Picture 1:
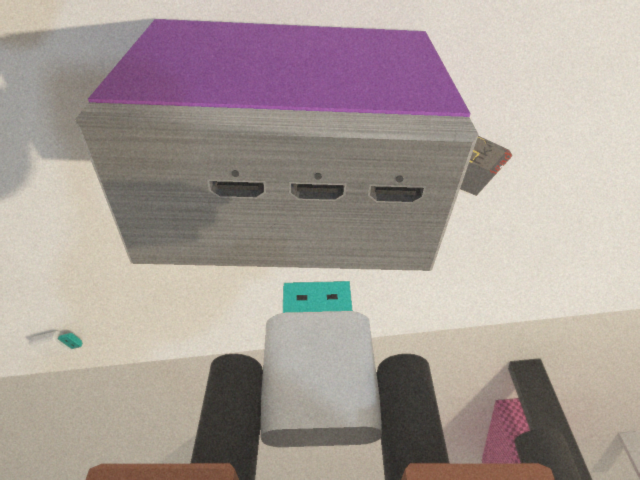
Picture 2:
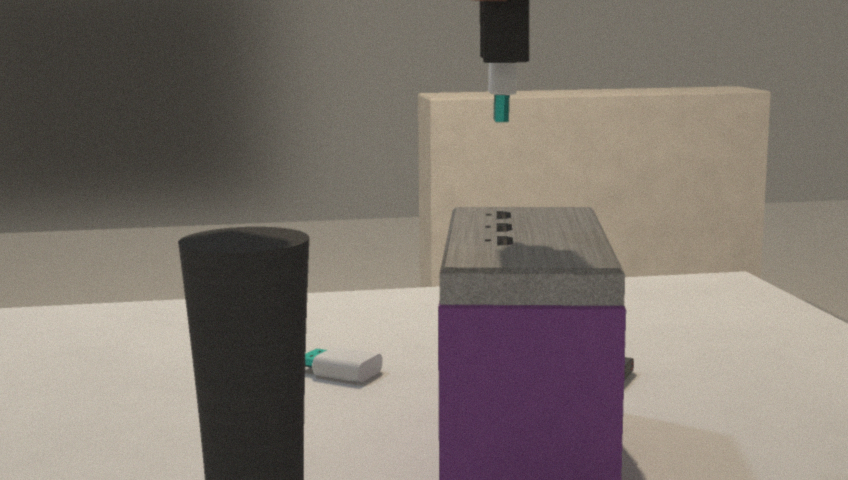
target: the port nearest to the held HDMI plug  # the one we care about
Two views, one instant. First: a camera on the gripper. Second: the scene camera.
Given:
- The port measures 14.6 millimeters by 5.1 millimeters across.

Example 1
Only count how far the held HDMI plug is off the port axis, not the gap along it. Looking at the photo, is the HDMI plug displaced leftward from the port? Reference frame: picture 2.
Yes
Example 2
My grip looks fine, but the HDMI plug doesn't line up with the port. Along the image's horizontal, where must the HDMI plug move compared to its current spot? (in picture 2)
To the right of it.
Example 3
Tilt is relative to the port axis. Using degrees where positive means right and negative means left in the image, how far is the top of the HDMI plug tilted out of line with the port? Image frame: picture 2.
2°
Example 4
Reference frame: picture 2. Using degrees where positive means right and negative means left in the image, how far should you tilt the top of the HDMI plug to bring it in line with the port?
-2°
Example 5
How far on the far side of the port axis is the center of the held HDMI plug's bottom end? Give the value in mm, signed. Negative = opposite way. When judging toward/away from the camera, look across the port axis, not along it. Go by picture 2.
0
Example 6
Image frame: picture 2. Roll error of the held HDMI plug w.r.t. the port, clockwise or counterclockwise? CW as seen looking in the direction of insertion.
counterclockwise
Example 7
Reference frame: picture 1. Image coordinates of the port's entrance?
[317, 191]
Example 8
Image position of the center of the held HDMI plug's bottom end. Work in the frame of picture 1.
[316, 287]
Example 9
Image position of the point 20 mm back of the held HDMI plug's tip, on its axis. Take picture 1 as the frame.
[319, 374]
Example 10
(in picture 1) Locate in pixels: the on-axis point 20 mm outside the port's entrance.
[317, 242]
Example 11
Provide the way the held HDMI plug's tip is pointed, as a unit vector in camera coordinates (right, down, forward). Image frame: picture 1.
[-0.03, -0.72, 0.70]
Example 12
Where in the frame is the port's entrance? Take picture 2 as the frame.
[504, 227]
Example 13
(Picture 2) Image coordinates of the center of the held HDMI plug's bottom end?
[501, 121]
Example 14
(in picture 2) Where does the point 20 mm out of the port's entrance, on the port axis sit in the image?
[504, 167]
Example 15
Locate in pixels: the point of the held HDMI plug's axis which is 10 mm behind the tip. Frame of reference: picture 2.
[502, 90]
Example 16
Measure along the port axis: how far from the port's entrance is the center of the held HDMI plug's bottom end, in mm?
35 mm
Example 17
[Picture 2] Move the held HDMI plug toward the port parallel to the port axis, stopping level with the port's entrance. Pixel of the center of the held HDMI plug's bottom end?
[500, 227]
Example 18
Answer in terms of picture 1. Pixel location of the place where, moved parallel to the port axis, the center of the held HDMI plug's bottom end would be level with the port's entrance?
[316, 188]
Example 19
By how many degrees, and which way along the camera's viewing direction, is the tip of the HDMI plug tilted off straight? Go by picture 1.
2° toward the camera
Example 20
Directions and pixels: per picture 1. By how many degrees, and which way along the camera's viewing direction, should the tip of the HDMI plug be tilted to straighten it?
2° away from the camera
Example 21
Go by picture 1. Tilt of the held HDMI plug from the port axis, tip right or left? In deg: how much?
1° left
